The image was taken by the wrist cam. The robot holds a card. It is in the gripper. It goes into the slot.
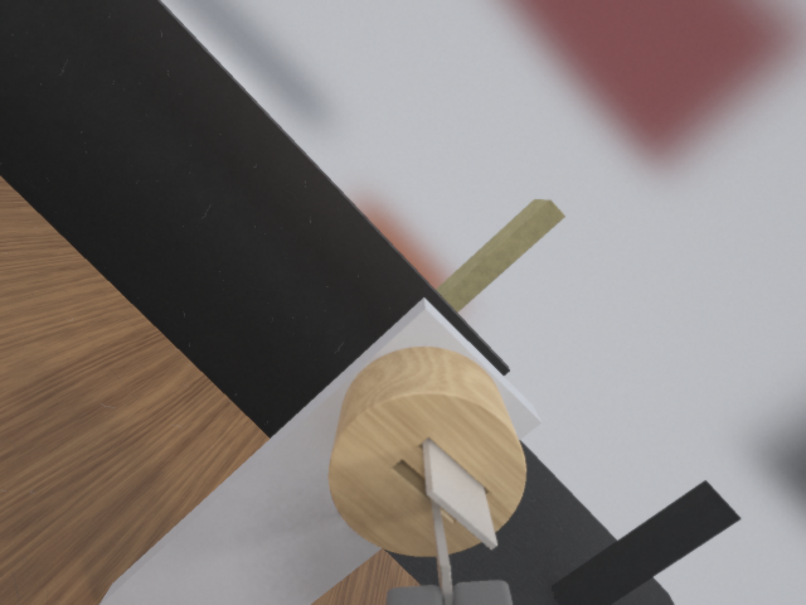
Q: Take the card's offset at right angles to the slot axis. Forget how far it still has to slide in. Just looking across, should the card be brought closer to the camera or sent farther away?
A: closer

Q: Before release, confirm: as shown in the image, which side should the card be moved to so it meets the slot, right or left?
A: Left

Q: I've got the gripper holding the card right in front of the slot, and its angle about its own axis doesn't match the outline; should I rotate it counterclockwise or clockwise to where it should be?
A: Rotate it 39° counterclockwise.

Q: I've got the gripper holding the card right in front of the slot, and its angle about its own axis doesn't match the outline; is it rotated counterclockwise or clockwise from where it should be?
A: It's rotated 39° clockwise from where it should be.

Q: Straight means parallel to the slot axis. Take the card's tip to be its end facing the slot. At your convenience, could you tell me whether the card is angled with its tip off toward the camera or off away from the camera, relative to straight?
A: Away
